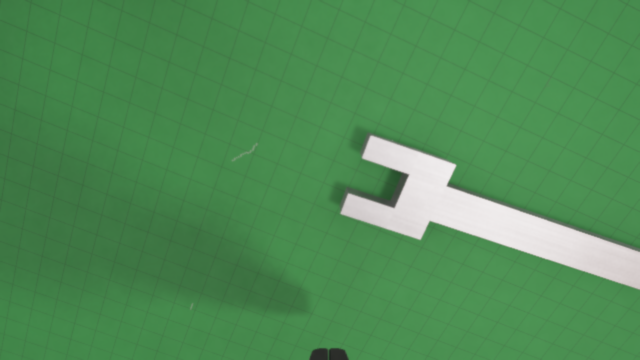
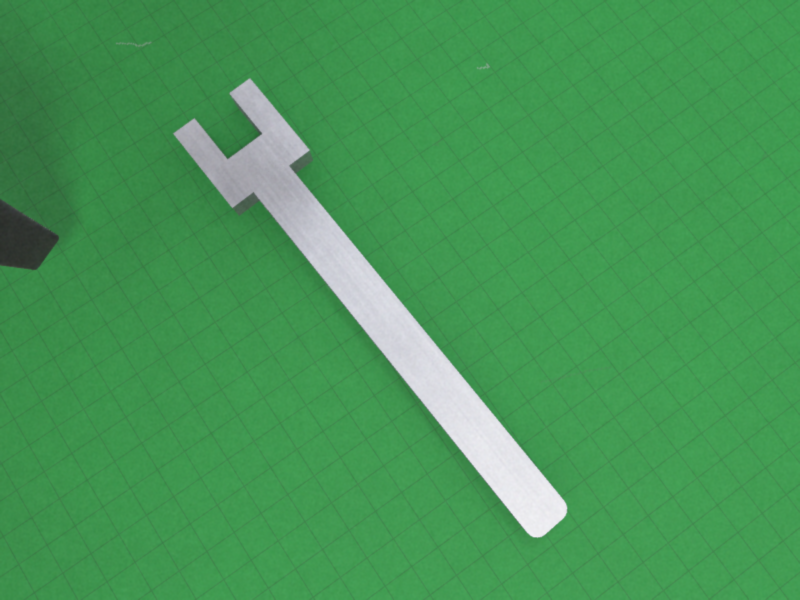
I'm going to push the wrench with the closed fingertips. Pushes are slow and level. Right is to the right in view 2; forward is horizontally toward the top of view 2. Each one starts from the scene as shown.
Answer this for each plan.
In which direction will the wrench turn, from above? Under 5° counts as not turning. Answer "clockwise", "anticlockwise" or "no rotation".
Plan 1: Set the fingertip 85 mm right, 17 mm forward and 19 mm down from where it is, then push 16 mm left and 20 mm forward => no rotation
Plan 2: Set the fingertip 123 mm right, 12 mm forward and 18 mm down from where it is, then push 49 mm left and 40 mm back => clockwise
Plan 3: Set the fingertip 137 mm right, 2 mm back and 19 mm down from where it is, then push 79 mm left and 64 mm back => clockwise
